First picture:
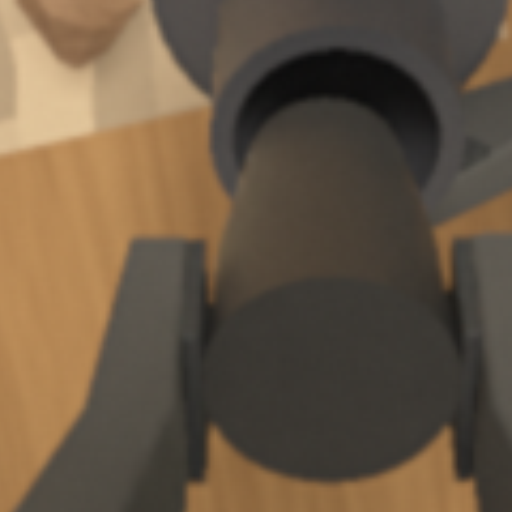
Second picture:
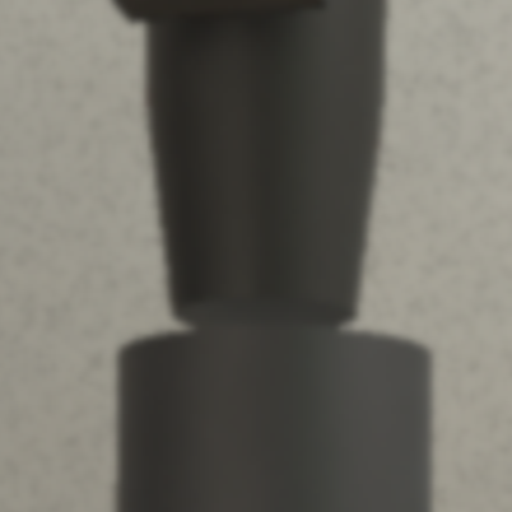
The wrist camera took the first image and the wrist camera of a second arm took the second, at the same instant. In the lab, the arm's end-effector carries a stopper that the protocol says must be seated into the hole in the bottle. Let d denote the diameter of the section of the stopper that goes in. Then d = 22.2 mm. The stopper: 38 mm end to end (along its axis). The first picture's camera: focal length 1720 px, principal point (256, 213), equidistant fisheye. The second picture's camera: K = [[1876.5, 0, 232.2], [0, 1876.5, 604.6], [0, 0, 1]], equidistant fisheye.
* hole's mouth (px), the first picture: (337, 141)
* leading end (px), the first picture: (325, 168)
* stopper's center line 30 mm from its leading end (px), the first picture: (329, 329)
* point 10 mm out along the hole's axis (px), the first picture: (338, 188)
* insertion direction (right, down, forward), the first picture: [0.02, -0.53, 0.85]
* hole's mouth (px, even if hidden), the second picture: (274, 354)
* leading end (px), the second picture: (264, 316)
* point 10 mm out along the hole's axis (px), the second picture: (275, 246)
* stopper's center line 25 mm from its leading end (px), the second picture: (265, 56)
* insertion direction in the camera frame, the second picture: [-0.01, 1.00, -0.04]
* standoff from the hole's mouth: 4 mm
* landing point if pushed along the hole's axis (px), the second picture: (263, 357)
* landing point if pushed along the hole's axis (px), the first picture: (325, 151)
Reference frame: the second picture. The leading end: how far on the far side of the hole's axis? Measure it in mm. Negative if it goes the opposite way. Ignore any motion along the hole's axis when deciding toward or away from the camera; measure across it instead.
2
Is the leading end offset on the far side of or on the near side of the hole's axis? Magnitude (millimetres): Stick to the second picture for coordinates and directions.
far side, 2 mm
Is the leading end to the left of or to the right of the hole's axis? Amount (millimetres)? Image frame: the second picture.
left, 1 mm
